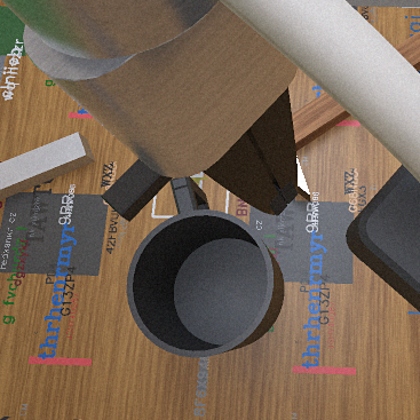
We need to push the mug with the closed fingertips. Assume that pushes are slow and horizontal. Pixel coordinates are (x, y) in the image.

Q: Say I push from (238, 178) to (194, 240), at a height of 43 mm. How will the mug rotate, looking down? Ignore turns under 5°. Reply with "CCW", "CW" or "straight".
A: CCW
